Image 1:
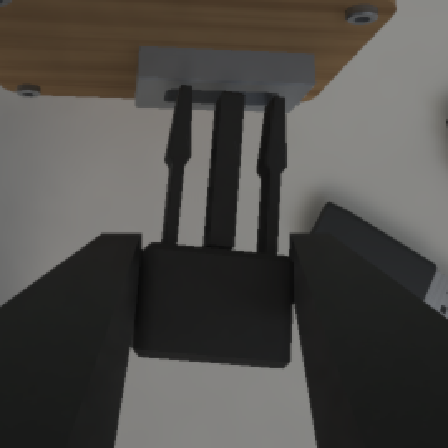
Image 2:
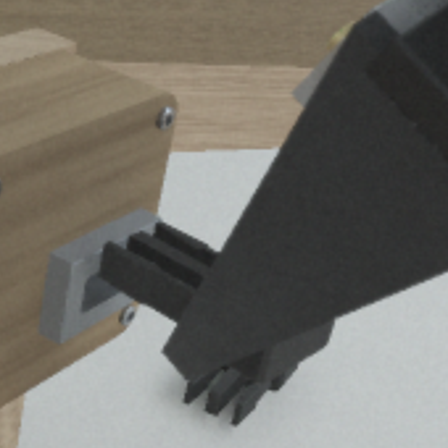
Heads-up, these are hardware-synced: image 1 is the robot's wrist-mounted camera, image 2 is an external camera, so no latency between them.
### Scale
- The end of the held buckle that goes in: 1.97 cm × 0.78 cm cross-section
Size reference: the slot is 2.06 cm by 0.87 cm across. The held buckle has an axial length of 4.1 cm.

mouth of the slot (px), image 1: (220, 97)
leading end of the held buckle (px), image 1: (229, 97)
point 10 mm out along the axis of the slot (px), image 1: (221, 151)
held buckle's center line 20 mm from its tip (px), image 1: (220, 216)
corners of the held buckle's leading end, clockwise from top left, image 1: (180, 84), (285, 97), (275, 109), (176, 97)
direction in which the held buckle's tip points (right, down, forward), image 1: [0.08, -0.93, 0.36]
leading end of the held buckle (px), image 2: (130, 248)
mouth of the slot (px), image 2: (113, 280)
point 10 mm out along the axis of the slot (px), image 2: (153, 300)
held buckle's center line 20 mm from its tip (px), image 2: (209, 293)
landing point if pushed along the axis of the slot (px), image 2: (121, 244)
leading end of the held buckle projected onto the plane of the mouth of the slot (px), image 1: (229, 84)
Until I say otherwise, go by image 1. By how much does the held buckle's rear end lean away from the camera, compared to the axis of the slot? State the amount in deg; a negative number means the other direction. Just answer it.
0
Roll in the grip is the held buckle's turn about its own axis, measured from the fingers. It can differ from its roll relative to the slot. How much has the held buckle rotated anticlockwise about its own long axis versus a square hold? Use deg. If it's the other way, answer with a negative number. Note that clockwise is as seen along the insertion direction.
-9
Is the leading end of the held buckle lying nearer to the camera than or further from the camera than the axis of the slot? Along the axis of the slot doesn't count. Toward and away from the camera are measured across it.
nearer
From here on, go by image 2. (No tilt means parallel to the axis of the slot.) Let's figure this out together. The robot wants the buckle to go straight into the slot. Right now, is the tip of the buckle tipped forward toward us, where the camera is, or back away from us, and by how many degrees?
Back away from us, 4 degrees.
